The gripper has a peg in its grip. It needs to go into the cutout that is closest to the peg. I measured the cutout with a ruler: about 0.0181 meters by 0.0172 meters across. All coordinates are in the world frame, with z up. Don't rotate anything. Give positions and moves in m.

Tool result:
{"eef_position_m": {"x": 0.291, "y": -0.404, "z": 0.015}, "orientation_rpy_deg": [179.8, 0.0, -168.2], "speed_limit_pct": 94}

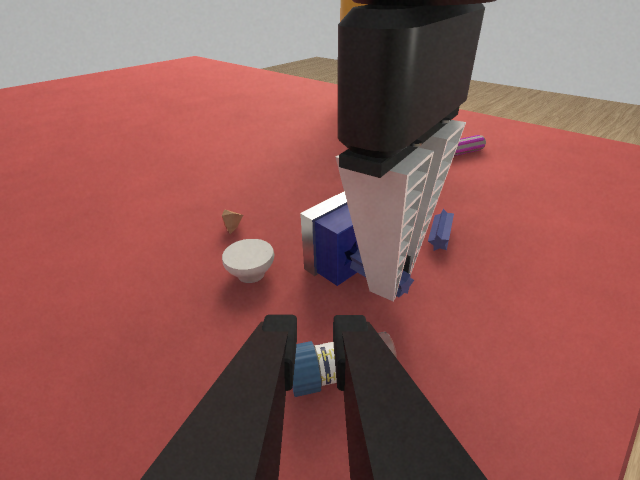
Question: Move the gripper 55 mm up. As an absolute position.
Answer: {"x": 0.291, "y": -0.404, "z": 0.070}

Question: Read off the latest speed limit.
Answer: 94%
